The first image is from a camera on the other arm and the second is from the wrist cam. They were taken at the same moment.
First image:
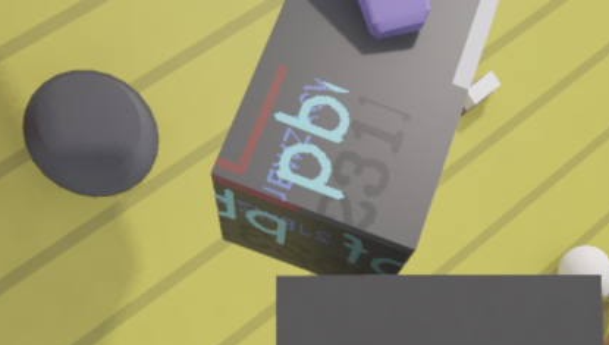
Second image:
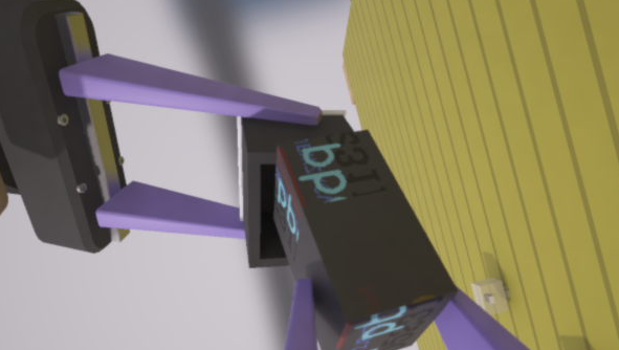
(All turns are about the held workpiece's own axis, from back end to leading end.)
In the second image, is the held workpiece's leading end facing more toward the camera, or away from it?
Away
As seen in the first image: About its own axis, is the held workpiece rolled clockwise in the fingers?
No
